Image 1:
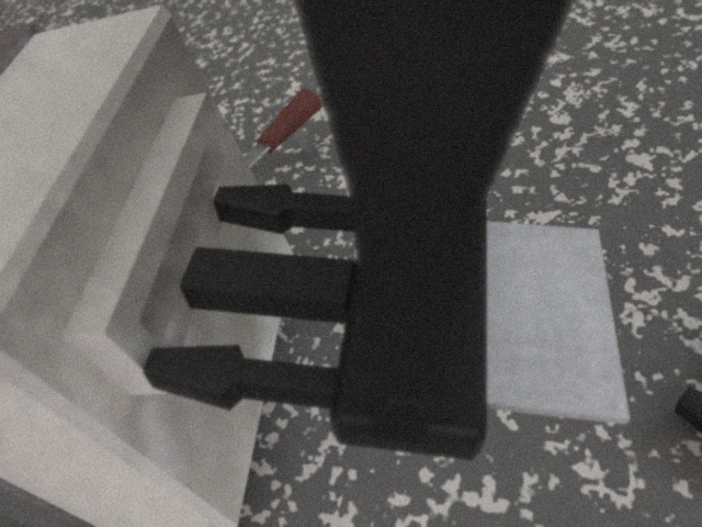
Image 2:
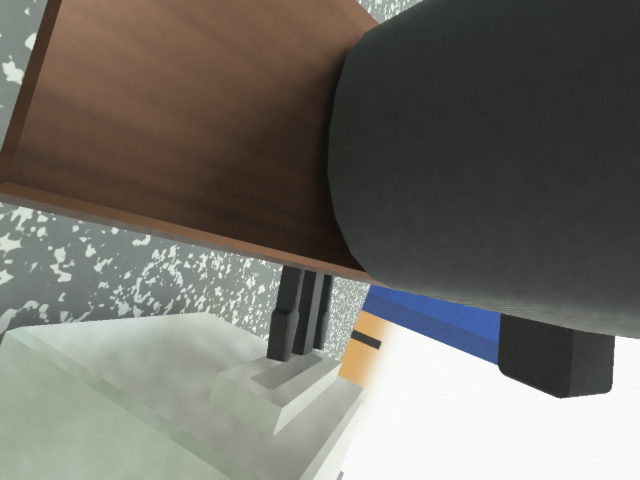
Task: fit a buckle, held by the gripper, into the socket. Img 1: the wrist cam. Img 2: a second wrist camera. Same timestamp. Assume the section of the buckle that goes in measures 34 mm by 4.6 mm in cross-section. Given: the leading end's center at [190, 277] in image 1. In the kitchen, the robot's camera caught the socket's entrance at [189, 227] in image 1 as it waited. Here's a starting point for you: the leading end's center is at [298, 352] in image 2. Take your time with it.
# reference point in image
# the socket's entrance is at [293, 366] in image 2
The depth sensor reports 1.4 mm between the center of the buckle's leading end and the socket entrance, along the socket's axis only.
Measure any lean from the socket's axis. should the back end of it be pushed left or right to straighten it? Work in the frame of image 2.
right
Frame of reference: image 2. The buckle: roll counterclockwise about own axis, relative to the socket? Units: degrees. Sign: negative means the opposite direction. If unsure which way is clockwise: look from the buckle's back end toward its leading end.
0
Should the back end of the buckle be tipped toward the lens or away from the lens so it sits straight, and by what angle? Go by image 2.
Toward the lens, 6°
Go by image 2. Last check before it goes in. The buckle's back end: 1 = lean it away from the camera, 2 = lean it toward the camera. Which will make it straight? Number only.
2
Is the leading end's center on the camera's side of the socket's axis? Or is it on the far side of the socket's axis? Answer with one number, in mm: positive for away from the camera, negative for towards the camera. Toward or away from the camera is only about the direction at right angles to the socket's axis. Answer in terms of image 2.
7.6
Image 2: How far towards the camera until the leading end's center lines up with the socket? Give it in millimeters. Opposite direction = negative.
7.6
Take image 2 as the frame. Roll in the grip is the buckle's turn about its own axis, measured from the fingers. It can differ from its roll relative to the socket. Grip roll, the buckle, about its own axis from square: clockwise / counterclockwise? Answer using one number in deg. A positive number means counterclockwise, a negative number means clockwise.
30
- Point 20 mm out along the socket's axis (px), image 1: [327, 210]
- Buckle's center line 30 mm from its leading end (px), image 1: [418, 298]
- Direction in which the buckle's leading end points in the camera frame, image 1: [-0.99, -0.08, 0.13]
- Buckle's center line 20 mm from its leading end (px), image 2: [311, 275]
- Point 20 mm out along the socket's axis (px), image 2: [322, 286]
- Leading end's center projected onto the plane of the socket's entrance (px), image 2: [297, 357]
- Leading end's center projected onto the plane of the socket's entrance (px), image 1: [180, 278]
